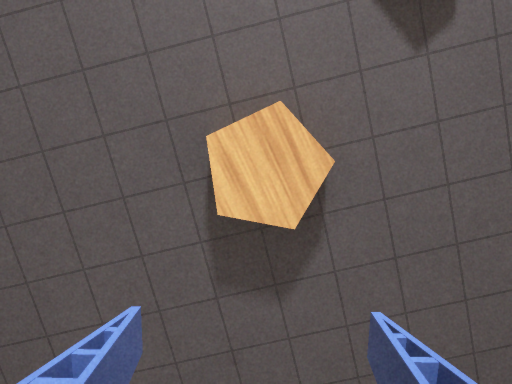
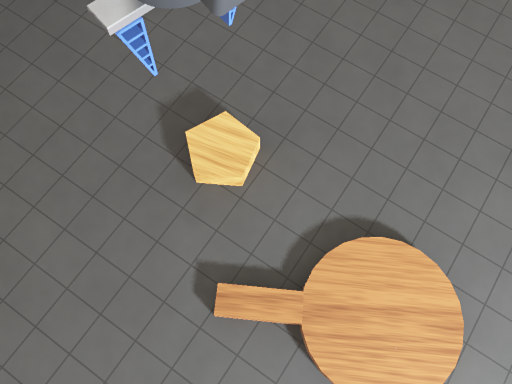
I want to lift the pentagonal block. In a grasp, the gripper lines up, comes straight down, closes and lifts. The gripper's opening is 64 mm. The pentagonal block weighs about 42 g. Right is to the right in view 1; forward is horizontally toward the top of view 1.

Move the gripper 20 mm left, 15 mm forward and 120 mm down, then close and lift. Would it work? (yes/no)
no
